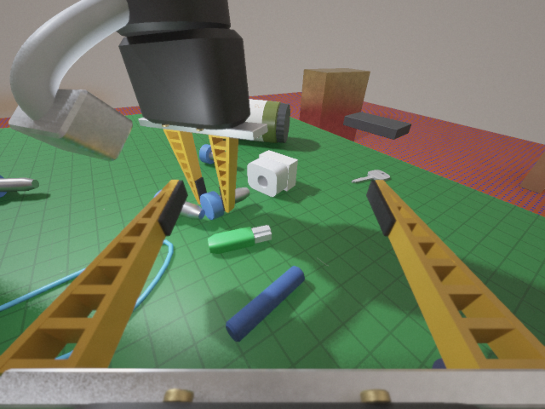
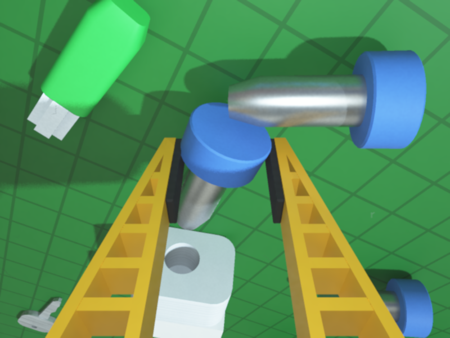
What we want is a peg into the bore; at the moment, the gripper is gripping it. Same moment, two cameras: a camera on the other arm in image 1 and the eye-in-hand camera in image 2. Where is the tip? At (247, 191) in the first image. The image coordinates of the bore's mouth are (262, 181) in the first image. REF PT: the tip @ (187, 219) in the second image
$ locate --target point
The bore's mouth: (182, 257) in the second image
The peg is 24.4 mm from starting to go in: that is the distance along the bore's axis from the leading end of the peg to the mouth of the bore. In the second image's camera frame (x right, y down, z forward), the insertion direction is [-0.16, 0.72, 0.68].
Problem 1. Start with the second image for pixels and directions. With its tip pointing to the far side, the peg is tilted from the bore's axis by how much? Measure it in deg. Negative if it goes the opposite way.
2

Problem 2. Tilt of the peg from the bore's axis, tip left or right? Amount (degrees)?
left, 11 degrees
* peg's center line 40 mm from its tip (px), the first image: (211, 205)
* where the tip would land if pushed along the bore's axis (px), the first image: (262, 182)
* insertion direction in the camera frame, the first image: [0.59, -0.44, 0.68]

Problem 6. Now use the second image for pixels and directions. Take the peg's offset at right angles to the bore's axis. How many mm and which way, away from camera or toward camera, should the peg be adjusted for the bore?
1 mm toward the camera.

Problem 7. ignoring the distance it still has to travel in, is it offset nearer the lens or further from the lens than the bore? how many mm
further from the lens, 1 mm
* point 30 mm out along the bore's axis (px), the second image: (188, 212)
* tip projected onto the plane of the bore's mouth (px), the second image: (182, 256)
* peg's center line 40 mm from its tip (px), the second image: (225, 143)

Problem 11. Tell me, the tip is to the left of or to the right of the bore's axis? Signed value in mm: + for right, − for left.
0
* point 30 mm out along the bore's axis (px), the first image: (243, 193)

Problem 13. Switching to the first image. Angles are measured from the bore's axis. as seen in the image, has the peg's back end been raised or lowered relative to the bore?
it's been raised.

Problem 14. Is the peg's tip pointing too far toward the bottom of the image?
Yes
